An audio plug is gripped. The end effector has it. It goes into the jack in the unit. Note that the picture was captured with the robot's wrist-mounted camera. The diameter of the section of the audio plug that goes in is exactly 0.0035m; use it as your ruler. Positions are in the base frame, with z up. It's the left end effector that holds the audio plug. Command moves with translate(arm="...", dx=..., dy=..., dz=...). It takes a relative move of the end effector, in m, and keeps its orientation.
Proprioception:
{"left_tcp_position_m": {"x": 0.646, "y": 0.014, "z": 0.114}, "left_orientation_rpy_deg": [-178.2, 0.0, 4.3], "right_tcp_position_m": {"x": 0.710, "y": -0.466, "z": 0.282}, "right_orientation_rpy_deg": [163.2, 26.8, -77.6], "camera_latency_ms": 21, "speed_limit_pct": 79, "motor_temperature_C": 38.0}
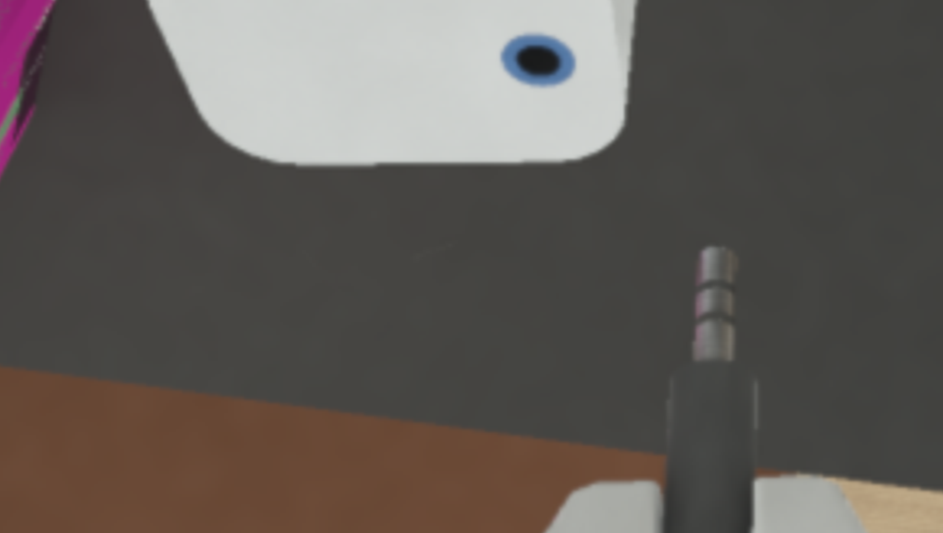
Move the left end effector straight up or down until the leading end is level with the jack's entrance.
translate(arm="left", dx=0.000, dy=0.000, dz=-0.010)
